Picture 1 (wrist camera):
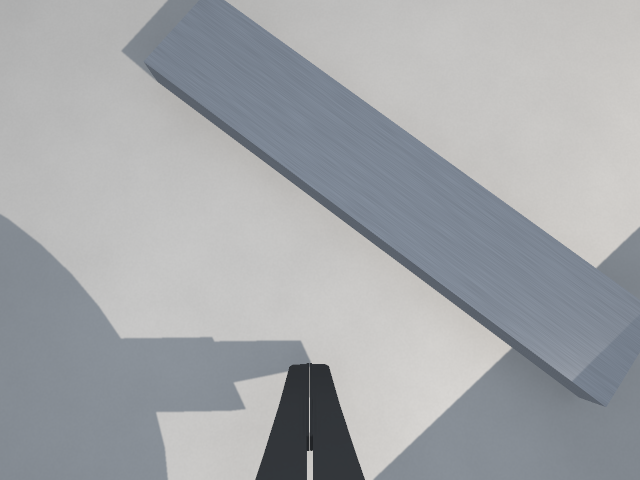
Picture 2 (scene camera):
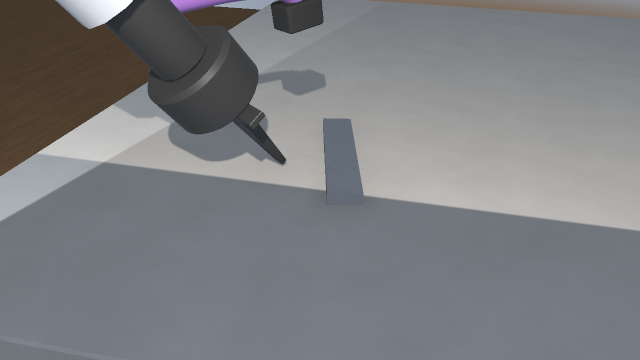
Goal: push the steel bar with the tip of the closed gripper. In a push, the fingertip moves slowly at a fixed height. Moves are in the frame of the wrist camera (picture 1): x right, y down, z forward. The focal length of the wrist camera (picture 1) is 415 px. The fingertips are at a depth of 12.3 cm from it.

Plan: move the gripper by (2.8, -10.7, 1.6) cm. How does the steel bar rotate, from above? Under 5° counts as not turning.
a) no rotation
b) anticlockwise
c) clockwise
c

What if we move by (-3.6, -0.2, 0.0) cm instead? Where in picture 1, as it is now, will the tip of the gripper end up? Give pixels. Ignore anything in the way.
(186, 363)

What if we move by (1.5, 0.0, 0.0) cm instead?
(358, 369)
